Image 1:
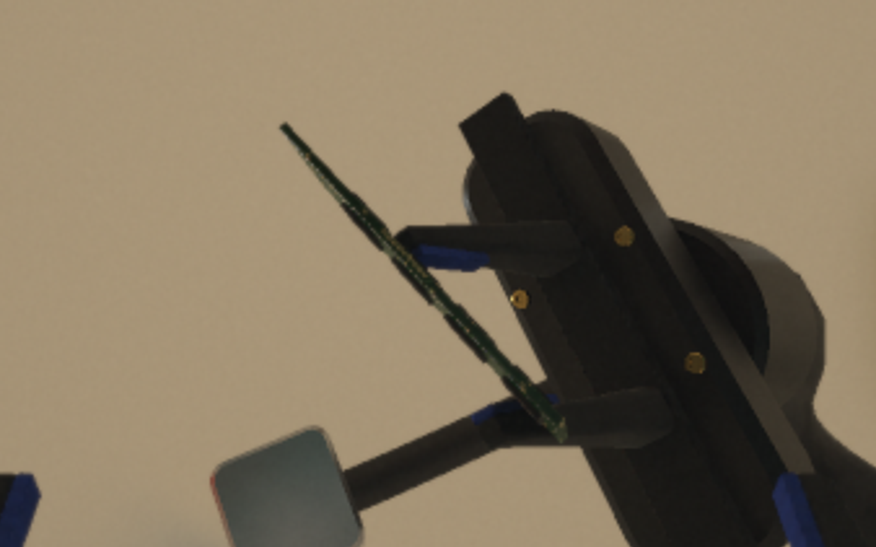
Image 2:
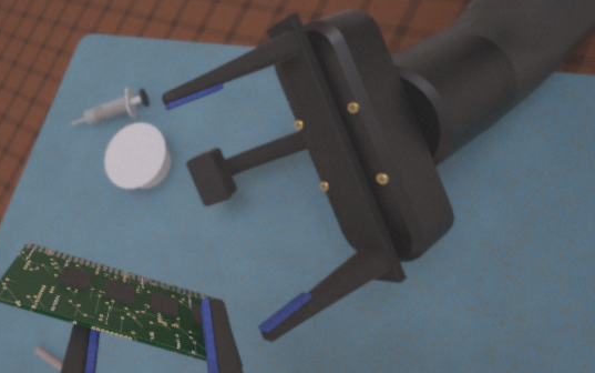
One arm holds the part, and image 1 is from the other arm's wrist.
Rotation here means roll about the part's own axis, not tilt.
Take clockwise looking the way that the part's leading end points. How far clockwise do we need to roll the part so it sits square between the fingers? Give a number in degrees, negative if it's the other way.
-18
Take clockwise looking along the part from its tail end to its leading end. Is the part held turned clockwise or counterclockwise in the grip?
Clockwise
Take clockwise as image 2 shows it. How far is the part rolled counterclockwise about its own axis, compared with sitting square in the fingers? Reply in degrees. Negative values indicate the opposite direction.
-18
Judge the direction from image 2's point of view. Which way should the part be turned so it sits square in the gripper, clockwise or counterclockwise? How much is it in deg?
18 degrees counterclockwise
